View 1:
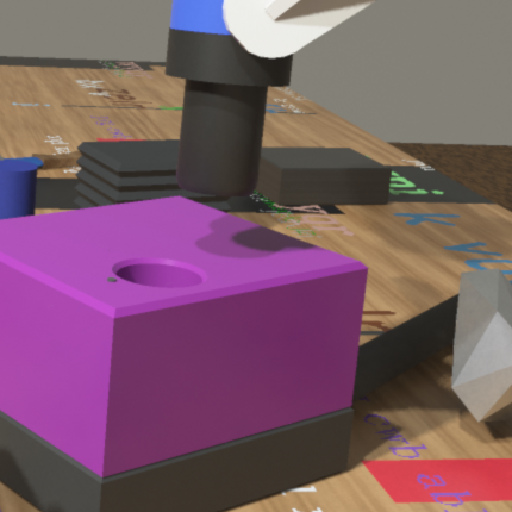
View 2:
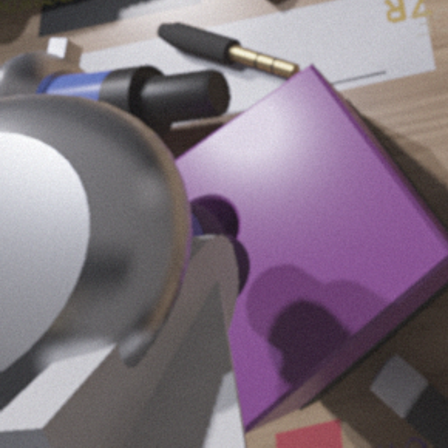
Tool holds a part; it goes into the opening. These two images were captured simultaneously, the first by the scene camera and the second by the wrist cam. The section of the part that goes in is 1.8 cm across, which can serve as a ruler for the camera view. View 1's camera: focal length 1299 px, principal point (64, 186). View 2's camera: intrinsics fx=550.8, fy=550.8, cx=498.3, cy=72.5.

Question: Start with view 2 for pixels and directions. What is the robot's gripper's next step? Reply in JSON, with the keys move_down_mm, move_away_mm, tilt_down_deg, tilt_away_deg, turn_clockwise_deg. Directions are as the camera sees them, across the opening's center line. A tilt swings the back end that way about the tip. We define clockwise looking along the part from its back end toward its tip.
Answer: {"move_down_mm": -9.4, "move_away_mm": 15.2, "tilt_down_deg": 0, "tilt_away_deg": 5, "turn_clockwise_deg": 0}
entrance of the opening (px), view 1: (159, 272)
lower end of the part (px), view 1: (215, 190)
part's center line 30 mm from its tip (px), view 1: (229, 54)
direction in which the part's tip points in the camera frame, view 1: [-0.08, 0.98, 0.16]
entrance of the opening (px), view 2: (204, 231)
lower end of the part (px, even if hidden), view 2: (214, 272)
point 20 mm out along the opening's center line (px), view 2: (159, 222)
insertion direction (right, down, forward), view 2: [0.05, 0.38, 0.92]
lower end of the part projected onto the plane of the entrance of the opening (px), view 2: (246, 275)
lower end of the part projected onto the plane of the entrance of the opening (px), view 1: (209, 257)
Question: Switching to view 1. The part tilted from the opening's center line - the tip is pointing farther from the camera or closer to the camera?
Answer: closer
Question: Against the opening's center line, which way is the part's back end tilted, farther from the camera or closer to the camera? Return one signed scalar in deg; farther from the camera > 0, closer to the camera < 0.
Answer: +5
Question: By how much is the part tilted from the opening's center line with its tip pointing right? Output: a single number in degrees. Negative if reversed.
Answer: -1
